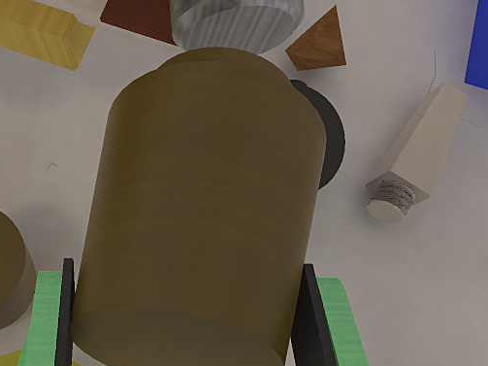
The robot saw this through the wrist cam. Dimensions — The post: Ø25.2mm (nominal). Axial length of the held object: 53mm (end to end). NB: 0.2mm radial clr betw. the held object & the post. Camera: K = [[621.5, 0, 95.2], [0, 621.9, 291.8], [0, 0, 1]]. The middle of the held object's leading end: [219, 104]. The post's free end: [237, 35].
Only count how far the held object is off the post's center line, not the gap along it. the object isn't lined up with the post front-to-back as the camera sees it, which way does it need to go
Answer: forward, toward the camera
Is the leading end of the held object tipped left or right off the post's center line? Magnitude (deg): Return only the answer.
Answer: 11.2° right
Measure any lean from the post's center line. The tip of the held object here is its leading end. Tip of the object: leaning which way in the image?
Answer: Right
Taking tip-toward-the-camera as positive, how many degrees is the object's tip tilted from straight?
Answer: -22.4 degrees
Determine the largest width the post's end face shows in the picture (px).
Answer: 113
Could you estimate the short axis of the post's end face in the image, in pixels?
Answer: 51
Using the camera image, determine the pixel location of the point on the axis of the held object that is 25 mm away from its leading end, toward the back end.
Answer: [199, 209]
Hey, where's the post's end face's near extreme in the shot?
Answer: [236, 7]
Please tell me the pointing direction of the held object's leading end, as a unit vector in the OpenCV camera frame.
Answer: [0.22, -0.89, 0.40]
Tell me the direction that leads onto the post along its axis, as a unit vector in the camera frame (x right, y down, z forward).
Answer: [-0.06, -0.99, 0.09]
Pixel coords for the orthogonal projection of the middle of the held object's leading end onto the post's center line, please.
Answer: [242, 95]
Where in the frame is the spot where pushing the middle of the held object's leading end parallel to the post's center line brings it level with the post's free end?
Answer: [214, 46]
